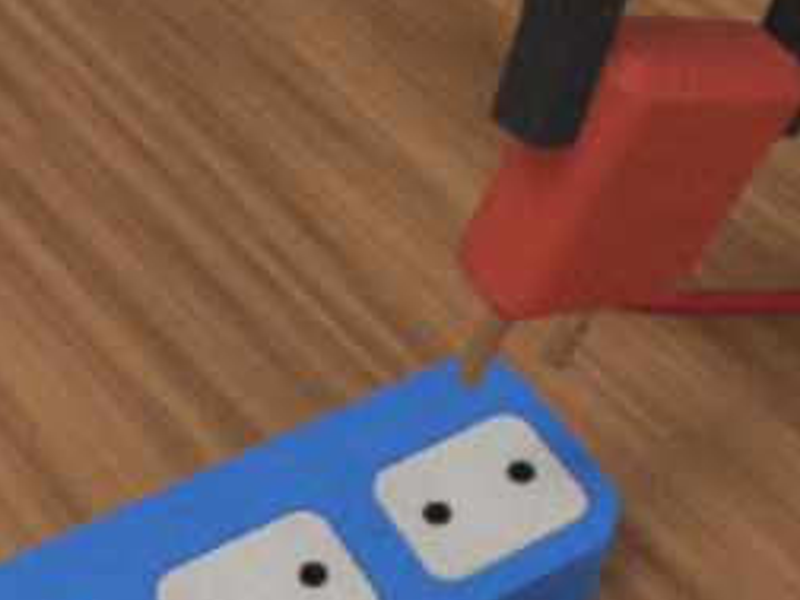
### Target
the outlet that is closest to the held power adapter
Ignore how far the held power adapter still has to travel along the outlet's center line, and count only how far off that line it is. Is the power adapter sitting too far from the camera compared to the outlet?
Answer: No
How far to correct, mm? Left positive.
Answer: 1.7 mm
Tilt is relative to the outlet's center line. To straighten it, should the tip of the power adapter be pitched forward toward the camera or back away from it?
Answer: The tip should be pitched back away from the camera.
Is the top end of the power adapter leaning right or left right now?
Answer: Right
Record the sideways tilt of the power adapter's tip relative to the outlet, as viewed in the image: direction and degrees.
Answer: Left, 17°
